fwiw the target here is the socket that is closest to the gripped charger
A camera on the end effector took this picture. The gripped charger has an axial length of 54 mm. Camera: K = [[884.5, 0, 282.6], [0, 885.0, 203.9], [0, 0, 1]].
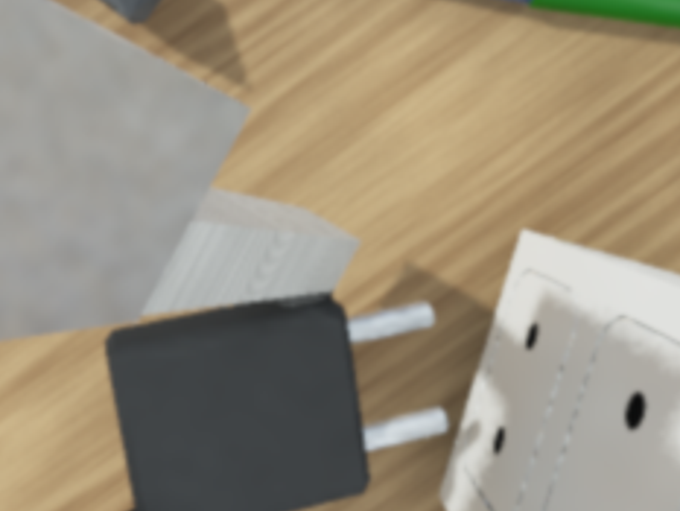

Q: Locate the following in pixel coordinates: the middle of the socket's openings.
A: (515, 388)
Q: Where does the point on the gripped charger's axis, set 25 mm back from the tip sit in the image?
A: (296, 398)
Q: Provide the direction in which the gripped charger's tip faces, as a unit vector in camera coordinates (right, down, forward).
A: [0.96, -0.18, 0.20]
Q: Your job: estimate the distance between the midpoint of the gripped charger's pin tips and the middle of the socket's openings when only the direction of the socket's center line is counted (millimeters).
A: 14.3
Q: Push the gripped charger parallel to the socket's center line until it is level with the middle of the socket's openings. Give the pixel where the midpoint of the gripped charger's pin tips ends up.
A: (515, 388)
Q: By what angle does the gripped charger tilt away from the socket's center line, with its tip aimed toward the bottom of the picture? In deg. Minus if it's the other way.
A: -27
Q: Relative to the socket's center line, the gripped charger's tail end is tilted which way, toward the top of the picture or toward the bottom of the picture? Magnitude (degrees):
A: 27° down
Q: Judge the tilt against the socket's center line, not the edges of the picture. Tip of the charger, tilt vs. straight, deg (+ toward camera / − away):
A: -6°
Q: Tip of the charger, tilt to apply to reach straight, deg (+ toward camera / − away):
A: 6°
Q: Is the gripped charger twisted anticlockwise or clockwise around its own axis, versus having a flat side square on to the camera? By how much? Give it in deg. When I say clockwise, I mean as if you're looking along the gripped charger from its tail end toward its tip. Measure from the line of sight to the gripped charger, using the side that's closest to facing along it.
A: 21° clockwise
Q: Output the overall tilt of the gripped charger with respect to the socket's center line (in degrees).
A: 27
